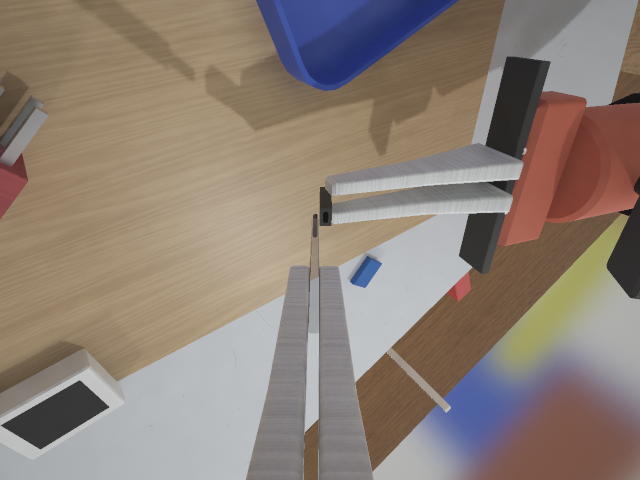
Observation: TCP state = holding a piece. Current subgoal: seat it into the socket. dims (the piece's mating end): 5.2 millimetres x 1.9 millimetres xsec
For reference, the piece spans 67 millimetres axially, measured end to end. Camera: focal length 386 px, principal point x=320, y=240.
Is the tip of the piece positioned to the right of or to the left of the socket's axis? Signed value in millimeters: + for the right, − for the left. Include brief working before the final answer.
Leading end at x=315, y=219, socket at x=325, y=217
Gap along the axis ≈ 3.7 mm
Pushed straight in, it lands at x=315, y=215
Its miss has a component of 10.3 px to the left
Scale that way ≈ 2.33 px/mm
Offset = 10.3 / 2.33 = 4.4 mm
So: -4.4

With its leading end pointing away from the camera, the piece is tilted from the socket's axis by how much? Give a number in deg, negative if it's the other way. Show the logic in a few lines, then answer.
If it were straight, the piece would be seen about 28° from end-on
It's seen about 24° from end-on
Its back end leans 28 - 24 = 4° nearer to the camera, so its leading end points further from the camera
So: 4

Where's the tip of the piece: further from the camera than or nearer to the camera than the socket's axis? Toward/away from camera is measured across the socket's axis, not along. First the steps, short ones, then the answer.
Leading end at x=315, y=219, socket at x=325, y=217
Gap along the axis ≈ 3.7 mm
Pushed straight in, it lands at x=315, y=215
Its miss has a component of 2.3 px nearer to the camera
Scale that way ≈ 2.07 px/mm
Offset = 2.3 / 2.07 = 1.1 mm
So: nearer
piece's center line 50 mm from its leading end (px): x=314, y=285
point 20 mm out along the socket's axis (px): x=326, y=241
